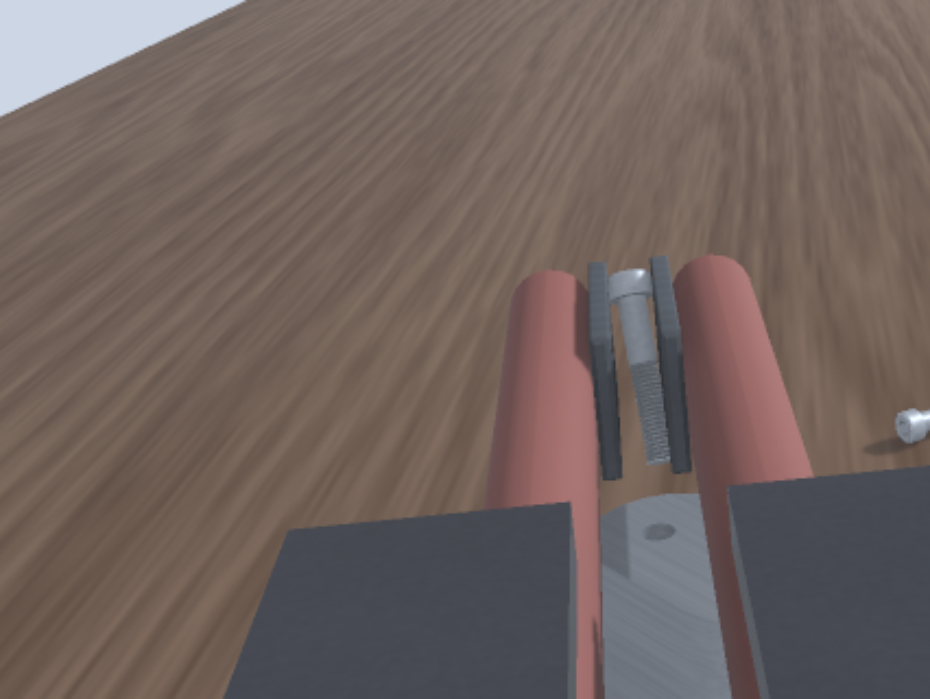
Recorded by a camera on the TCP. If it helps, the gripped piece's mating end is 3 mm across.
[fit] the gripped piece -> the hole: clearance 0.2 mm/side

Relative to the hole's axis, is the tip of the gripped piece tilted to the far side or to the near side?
near side
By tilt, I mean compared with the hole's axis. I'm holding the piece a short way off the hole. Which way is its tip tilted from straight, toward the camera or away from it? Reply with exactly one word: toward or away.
toward
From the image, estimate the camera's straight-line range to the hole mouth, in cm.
15.6 cm
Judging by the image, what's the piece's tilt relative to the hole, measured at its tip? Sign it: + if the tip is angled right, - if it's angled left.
5°
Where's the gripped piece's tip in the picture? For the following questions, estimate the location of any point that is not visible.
(661, 462)
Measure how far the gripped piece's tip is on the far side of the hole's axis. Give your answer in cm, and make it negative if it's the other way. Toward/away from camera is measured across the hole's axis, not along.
0.58
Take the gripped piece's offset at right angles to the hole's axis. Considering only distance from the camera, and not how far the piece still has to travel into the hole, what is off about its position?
It is too far from the camera
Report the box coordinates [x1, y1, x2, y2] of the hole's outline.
[640, 523, 675, 540]
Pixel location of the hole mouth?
(658, 531)
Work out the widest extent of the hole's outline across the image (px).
35 px
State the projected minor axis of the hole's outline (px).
17 px
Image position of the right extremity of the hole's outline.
(675, 530)
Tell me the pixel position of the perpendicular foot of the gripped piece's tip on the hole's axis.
(654, 489)
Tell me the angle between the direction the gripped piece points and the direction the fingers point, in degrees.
122 degrees
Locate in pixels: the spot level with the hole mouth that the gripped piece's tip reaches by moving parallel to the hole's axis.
(665, 503)
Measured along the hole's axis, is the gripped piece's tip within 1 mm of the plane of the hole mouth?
no
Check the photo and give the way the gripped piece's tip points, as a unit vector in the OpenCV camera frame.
[0.19, 0.93, -0.32]
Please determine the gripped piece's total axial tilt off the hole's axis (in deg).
32 degrees
